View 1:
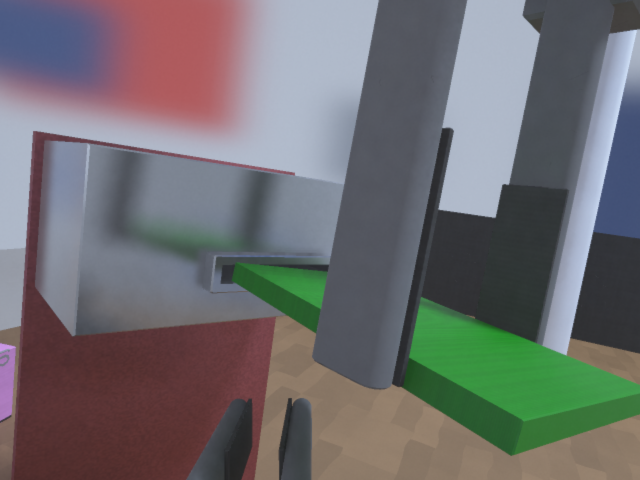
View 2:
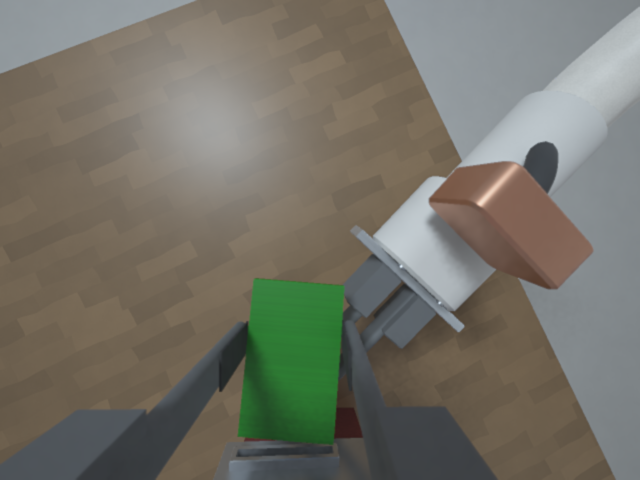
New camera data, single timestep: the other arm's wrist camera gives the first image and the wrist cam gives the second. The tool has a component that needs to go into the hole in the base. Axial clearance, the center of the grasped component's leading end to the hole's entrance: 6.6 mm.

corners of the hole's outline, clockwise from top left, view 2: (238, 449), (332, 445), (333, 453), (235, 457)
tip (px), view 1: (307, 277)
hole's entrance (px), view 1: (293, 273)
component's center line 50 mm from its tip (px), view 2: (294, 335)
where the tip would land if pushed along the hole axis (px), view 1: (293, 272)
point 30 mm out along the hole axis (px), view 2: (287, 389)
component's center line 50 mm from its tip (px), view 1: (449, 346)
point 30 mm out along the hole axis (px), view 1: (366, 300)
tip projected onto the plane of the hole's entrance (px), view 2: (285, 451)

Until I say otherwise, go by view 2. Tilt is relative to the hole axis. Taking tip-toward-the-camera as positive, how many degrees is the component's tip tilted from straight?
2 degrees

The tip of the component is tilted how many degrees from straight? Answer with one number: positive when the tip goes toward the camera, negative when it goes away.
+2°
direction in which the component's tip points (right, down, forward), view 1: [-0.58, -0.22, 0.78]

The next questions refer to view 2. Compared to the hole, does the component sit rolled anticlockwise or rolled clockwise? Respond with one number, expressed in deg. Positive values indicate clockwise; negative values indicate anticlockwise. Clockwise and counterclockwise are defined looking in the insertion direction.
5

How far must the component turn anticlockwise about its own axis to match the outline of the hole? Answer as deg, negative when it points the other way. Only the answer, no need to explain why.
5
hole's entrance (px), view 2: (285, 451)
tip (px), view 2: (285, 438)
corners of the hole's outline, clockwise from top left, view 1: (222, 264), (351, 264), (349, 279), (220, 284)
